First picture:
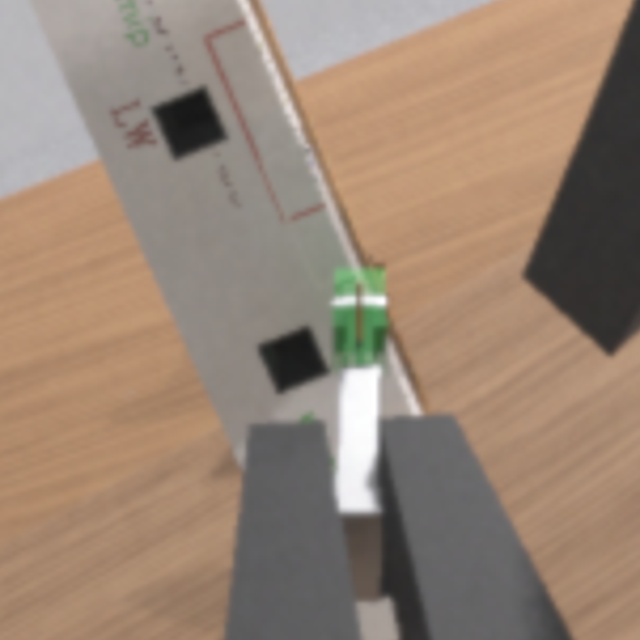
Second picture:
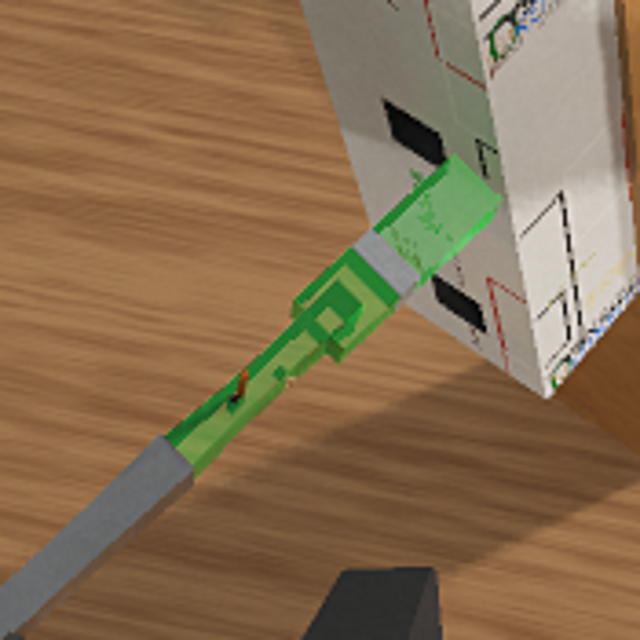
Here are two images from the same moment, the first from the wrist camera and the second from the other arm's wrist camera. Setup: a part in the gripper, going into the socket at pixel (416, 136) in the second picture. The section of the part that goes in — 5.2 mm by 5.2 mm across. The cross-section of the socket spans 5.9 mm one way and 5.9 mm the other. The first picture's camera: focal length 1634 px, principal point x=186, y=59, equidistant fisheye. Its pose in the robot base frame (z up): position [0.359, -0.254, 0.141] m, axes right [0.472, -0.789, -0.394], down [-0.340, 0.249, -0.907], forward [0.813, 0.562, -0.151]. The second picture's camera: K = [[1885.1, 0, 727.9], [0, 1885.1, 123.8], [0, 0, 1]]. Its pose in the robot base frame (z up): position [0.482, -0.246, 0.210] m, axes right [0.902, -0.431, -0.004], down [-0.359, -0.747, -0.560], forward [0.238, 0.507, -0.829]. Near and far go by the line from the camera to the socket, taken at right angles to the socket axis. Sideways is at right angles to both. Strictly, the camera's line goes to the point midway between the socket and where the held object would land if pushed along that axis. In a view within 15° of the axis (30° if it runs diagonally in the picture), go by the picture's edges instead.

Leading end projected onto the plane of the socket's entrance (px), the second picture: x=500, y=158
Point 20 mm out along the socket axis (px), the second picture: x=245, y=312
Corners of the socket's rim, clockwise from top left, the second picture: x=383, y=99, x=438, y=134, x=447, y=173, x=394, y=139
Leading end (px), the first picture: x=360, y=291
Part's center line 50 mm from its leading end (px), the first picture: x=357, y=513
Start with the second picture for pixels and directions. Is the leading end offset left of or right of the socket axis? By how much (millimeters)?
Right, 6.0 mm
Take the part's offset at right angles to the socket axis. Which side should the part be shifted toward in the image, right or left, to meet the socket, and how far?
Left, 6.0 mm
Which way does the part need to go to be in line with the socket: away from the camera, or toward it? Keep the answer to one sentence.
It needs to go away from the camera.
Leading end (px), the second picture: x=474, y=186
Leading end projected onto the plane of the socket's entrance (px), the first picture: x=358, y=282
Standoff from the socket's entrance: 3.2 mm
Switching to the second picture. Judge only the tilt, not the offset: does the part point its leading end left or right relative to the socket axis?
Right
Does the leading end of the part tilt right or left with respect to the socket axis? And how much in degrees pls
Right, 4°
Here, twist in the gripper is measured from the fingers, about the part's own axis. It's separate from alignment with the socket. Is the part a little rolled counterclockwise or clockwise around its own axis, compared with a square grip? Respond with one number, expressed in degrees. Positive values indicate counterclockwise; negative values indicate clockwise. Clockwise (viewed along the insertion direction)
0
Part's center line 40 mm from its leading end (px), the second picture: x=63, y=565
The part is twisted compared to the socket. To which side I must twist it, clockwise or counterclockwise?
Counterclockwise
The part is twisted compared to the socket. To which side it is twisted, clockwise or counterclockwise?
Clockwise
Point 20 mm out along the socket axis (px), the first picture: x=299, y=433
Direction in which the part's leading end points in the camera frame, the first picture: [0.10, -0.20, 0.97]
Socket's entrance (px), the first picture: x=293, y=360
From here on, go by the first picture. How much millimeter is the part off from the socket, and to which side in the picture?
8.1 mm to the right
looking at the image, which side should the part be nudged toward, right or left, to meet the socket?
left
